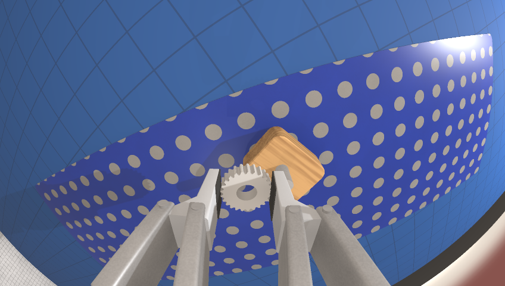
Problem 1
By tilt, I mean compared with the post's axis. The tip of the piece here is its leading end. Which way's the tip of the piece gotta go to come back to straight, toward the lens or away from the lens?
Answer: Away

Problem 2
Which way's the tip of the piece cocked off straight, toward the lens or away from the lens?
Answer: Toward

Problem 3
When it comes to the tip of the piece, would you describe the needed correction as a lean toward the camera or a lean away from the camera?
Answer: Away

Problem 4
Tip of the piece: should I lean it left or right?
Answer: Right.

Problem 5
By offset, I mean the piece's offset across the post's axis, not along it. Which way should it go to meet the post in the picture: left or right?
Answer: Right

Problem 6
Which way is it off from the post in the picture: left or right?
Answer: Left

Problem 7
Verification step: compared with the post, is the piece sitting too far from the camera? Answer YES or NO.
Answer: NO

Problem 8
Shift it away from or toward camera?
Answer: Away

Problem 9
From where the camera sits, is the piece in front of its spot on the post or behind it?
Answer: in front
